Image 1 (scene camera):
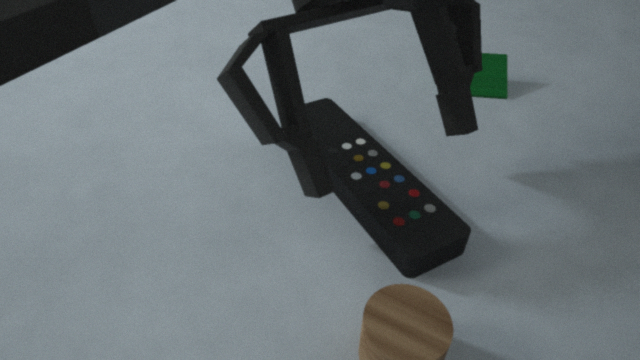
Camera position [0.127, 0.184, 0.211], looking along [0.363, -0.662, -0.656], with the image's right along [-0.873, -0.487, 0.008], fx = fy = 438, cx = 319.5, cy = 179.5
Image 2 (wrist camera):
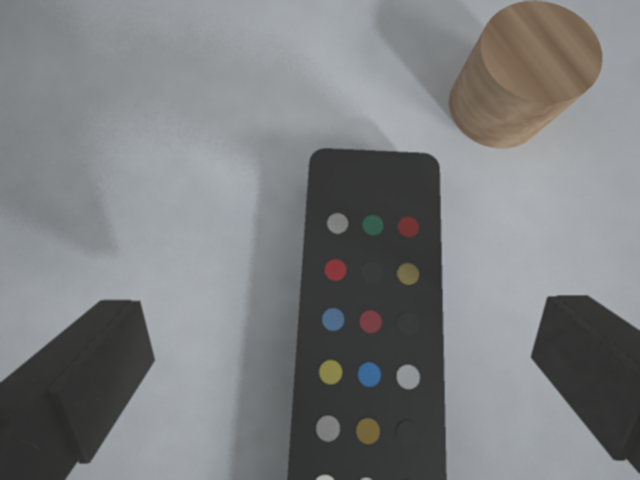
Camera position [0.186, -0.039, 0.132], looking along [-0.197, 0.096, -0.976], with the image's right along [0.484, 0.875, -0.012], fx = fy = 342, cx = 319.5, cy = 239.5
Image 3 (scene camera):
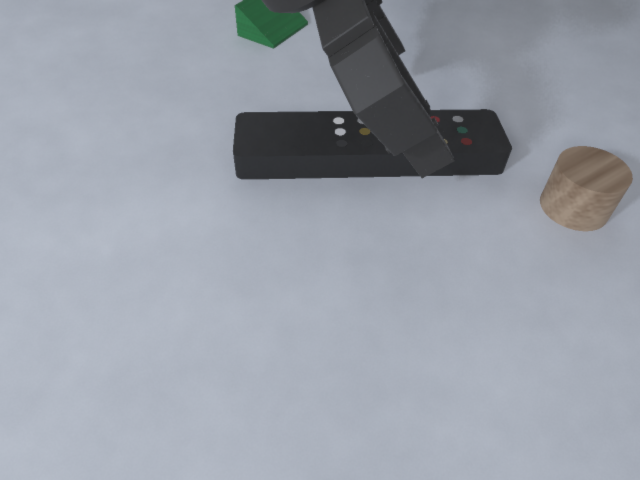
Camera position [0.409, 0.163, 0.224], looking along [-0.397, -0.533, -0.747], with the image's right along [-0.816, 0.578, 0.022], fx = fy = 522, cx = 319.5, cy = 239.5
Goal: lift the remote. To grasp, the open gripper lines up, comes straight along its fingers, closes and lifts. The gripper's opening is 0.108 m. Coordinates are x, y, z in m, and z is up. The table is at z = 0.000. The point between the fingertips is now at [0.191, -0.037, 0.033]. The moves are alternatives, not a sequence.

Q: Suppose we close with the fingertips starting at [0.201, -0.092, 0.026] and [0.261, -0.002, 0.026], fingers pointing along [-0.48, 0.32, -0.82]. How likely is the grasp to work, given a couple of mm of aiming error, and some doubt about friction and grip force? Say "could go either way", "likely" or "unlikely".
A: unlikely

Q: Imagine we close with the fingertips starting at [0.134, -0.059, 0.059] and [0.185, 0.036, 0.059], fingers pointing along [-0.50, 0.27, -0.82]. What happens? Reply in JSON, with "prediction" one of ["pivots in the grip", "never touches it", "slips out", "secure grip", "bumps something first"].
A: {"prediction": "never touches it"}

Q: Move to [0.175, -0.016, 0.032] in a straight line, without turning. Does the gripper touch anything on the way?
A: No.

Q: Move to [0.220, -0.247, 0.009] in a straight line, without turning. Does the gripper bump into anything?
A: Yes

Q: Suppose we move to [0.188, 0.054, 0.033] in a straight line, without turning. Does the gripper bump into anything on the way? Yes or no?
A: No

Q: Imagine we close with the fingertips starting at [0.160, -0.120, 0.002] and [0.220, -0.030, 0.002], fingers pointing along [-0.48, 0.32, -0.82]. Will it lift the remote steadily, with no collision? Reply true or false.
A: false

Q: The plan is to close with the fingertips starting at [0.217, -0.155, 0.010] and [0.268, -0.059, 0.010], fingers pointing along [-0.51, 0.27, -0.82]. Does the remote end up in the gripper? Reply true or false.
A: false

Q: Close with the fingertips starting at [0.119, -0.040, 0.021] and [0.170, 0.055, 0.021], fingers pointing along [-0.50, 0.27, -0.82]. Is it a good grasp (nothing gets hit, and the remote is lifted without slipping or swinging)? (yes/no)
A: yes

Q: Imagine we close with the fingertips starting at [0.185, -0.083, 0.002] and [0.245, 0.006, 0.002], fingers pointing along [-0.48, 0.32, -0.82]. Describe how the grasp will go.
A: A finger hits the table on the way in.
